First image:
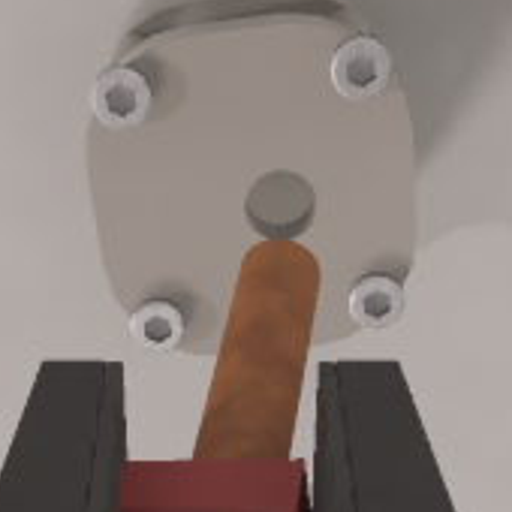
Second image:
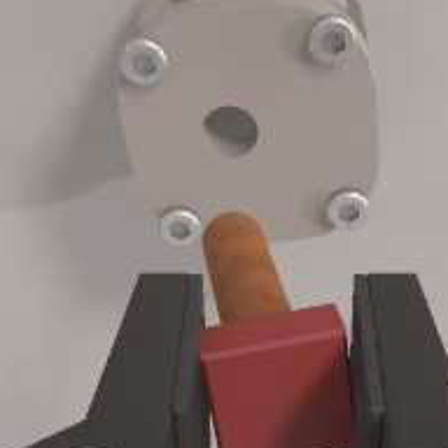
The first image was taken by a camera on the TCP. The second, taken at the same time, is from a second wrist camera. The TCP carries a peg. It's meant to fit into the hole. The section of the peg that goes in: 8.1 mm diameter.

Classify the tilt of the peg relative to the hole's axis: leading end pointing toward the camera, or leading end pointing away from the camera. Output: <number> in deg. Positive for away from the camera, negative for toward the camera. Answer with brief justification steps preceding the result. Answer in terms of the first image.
Leading end at (280, 274)
30 mm back along its center line: (239, 464)
If it were straight, that would be at (294, 405)
The difference has a component of 57.0 px away from the camera
At about 10.75 px/mm, that's 57.0 / 10.75 = 5.3 mm
Its back end leans asin(5.3 / 30) = 10° that way, so its leading end points toward the camera
=> -10

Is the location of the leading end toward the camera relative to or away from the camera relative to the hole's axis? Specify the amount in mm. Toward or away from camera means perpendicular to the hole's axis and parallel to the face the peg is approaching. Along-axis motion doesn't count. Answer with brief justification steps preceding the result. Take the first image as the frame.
The first image: leading end at (280, 274), hole at (281, 206)
The second image: leading end at (232, 240), hole at (230, 132)
Let g be the gap along the axis, d the offset away from the first image's camera, and s the offset to the right in the first image
s ≈ -0.9 mm
In the first image it looks 6.6 mm out along the axis: 0.31 g + 0.95 d + 0.01 s = 6.6
In the second image it looks 13.9 mm out along the axis: 0.46 g - 0.86 d + 0.2 s = 13.9
Solving: g = 27.1 mm, d = -1.9 mm
=> toward, 1.9 mm

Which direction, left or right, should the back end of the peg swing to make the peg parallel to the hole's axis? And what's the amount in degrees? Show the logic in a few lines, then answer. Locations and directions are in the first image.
Leading end at (280, 274)
30 mm back along its center line: (239, 464)
If it were straight, that would be at (294, 405)
The difference has a component of 62.5 px left
At about 12.06 px/mm, that's 62.5 / 12.06 = 5.2 mm
Its back end leans asin(5.2 / 30) = 10° that way, so its leading end points right
=> right, 10°

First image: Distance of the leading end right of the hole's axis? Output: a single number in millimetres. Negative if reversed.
-0.9
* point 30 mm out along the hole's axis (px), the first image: (293, 301)
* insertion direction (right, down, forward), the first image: [-0.01, -0.53, 0.85]
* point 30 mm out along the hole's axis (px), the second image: (222, 242)
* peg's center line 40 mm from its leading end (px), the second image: (277, 386)
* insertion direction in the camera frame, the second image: [-0.01, -0.67, 0.74]
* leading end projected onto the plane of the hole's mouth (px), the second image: (238, 142)
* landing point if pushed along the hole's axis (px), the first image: (271, 191)

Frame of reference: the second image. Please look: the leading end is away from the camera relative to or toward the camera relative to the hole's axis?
away
